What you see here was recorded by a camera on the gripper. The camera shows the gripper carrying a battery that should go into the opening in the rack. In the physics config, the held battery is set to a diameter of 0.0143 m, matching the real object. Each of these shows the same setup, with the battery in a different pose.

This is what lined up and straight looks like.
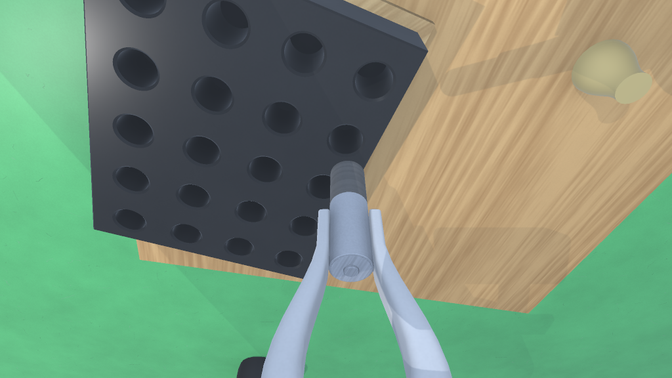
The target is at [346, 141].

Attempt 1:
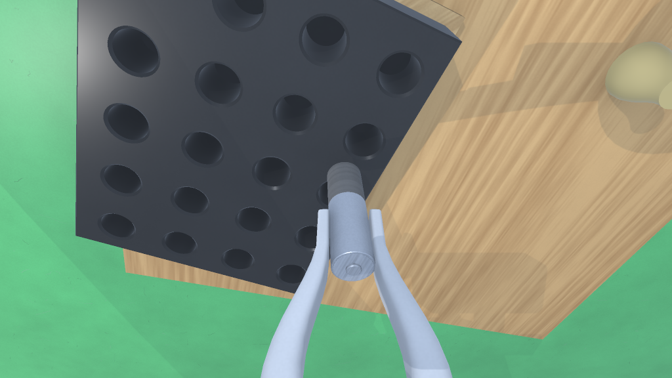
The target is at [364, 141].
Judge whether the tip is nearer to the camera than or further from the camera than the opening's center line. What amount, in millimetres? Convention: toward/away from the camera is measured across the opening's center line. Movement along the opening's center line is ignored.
further, 9 mm
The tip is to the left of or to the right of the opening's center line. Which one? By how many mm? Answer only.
left, 10 mm
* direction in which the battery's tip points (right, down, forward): [-0.04, -0.61, 0.79]
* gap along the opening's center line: 11 mm

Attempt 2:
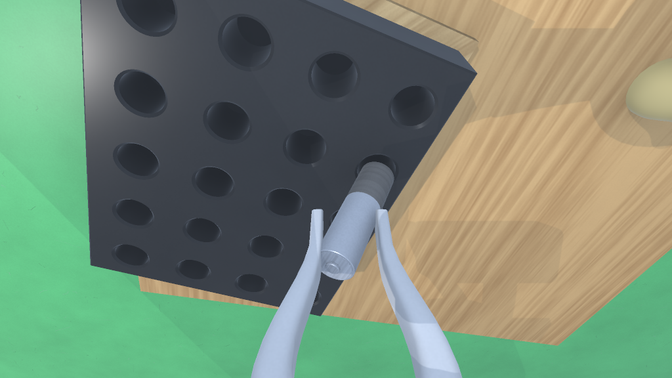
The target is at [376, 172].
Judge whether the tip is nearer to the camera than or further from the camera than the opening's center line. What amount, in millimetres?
0 mm
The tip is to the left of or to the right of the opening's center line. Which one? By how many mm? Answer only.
0 mm
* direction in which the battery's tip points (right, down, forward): [0.36, -0.61, 0.70]
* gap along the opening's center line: 3 mm

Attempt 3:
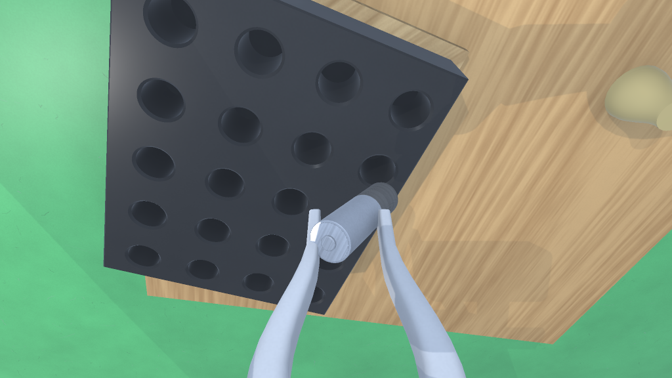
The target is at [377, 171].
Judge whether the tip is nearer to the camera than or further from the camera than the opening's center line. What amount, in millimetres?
further, 4 mm
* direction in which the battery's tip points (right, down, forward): [0.44, -0.25, 0.86]
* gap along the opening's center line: 15 mm

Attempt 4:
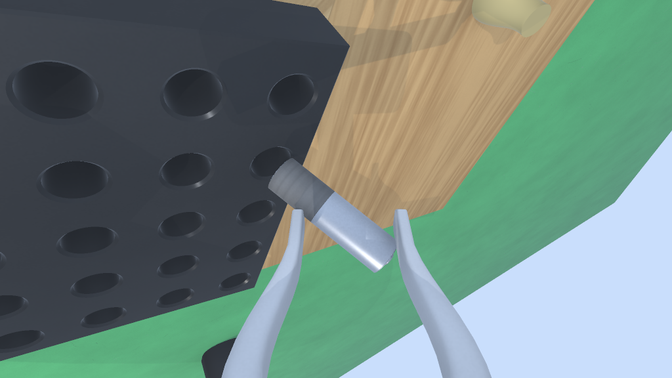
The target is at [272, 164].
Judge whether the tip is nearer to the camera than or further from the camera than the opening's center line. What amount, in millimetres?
nearer, 5 mm
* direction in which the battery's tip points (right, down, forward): [-0.78, -0.62, 0.05]
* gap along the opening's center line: 9 mm

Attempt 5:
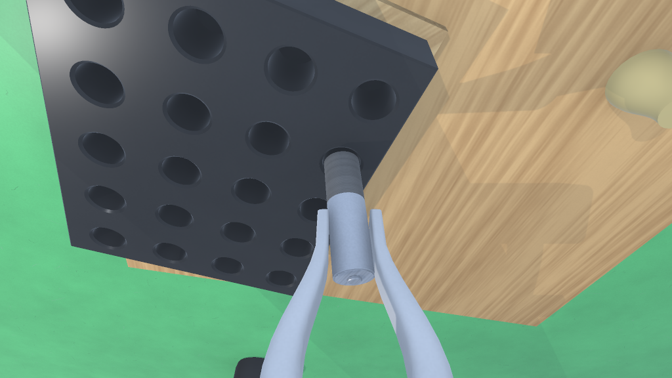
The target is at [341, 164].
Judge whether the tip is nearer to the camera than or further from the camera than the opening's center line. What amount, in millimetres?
nearer, 3 mm
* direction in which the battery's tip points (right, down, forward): [-0.08, -0.80, 0.59]
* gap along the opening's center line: 3 mm

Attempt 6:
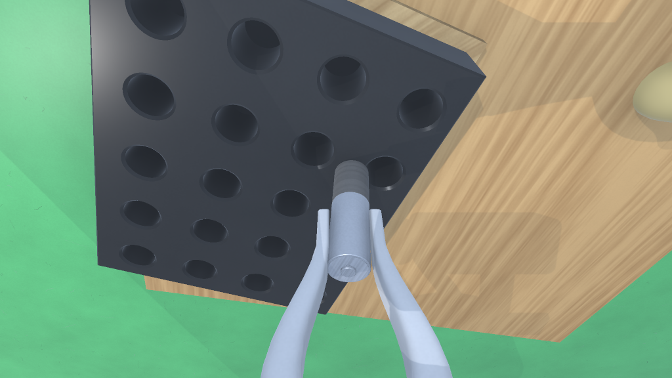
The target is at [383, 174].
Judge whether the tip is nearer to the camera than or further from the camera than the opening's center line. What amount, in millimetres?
nearer, 3 mm
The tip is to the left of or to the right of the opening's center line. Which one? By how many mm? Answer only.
left, 14 mm
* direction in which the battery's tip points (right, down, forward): [0.05, -0.64, 0.76]
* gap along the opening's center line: 1 mm

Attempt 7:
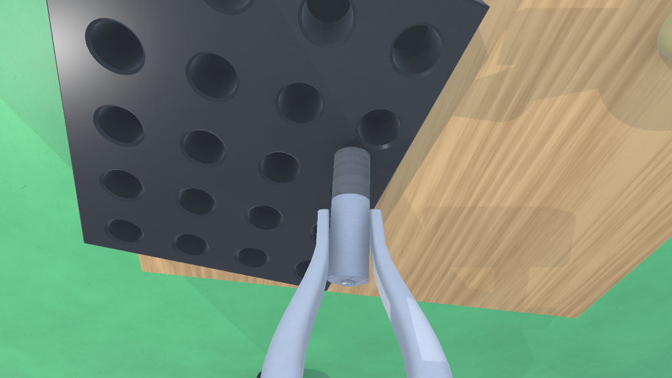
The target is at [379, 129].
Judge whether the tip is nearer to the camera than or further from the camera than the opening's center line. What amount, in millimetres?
further, 9 mm
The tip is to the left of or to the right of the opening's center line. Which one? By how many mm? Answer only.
left, 12 mm
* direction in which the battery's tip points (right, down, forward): [0.05, -0.89, 0.46]
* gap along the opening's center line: 3 mm
